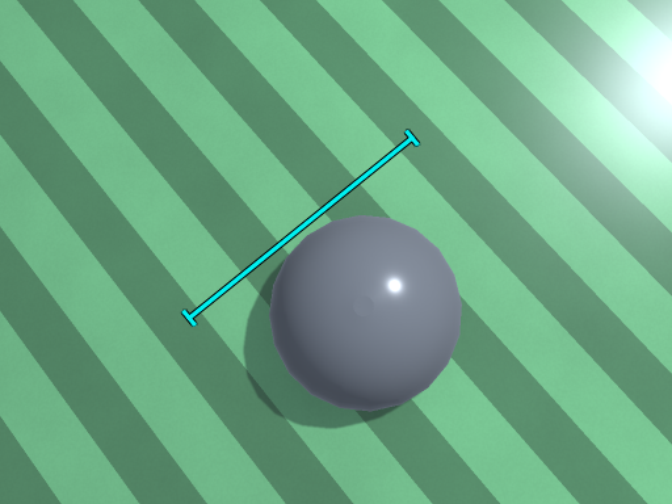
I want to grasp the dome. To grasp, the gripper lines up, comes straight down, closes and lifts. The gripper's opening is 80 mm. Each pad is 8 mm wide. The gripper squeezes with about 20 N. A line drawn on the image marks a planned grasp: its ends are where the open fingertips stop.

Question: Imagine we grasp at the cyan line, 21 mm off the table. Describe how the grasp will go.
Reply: The fingers miss it, and close on air.
